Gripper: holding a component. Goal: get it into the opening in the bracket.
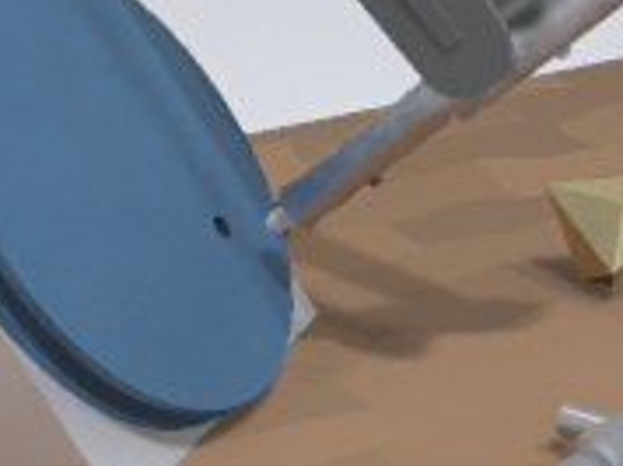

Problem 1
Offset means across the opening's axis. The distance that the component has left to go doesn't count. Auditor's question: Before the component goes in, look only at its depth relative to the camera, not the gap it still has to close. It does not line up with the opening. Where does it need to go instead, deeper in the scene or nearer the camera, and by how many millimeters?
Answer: Nearer the camera, 2.6 mm
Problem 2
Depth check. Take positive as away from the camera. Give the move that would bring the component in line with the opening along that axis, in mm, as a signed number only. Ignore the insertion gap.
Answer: -2.6
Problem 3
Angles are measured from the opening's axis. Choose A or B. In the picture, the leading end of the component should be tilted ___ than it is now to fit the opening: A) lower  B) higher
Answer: B
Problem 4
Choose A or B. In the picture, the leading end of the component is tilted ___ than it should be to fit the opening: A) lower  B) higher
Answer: A
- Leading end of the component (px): [271, 227]
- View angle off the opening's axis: 60 degrees
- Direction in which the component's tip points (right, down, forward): [-0.67, 0.50, 0.55]
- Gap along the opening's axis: 6.4 mm
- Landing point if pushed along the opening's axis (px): [241, 244]
